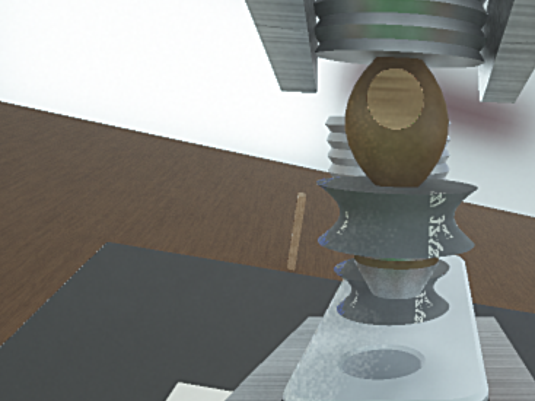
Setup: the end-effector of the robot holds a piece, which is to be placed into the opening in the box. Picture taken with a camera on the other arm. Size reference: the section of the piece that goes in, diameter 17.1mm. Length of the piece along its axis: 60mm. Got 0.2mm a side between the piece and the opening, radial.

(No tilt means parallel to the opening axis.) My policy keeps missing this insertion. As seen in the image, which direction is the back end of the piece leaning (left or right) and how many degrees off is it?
Right, 2.5 degrees

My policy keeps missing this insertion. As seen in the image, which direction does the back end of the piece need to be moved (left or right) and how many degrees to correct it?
Left, 2.5 degrees

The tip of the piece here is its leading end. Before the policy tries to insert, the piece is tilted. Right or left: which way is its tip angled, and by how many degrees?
Left, 2.5 degrees

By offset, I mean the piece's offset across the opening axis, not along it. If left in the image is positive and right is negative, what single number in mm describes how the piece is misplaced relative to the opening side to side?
-3 mm

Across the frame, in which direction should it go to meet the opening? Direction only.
left

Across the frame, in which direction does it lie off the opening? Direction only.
right
